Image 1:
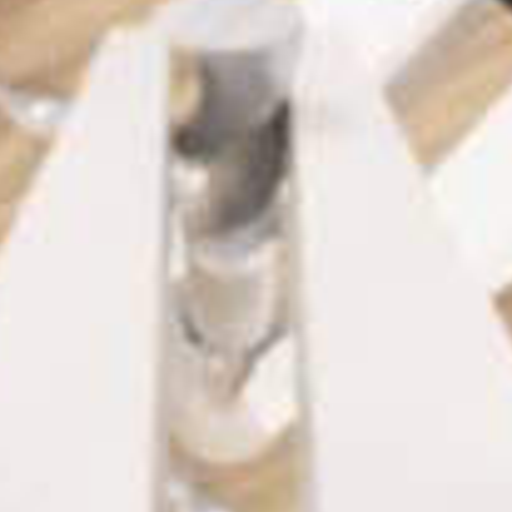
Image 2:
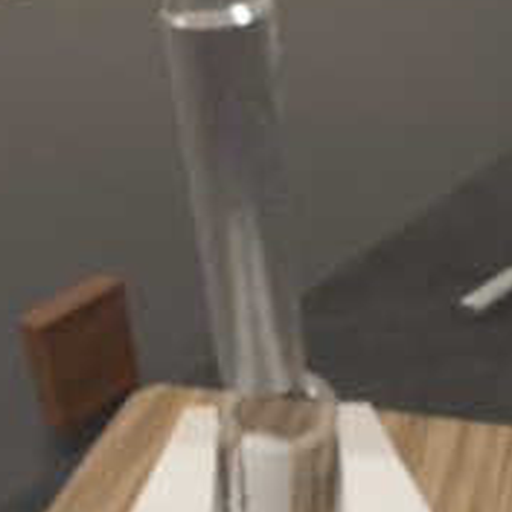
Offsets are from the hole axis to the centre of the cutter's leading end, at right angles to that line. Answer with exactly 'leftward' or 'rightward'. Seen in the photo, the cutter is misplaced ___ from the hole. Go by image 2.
leftward
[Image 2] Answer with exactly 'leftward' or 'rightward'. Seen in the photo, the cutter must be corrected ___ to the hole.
rightward
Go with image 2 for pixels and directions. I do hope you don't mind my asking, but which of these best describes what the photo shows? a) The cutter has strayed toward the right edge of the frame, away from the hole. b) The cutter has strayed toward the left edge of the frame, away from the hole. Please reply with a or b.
b
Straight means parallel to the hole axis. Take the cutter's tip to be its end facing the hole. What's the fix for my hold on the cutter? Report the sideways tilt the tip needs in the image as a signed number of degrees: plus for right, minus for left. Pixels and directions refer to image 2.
-4°
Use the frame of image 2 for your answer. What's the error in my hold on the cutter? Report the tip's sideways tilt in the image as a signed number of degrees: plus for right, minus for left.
4°
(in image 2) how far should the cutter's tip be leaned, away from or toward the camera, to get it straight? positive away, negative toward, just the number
+5°
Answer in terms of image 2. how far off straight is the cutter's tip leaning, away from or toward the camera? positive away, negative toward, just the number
-5°
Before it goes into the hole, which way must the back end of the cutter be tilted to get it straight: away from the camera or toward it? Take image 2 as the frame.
The back end must be tilted 5° toward the camera.
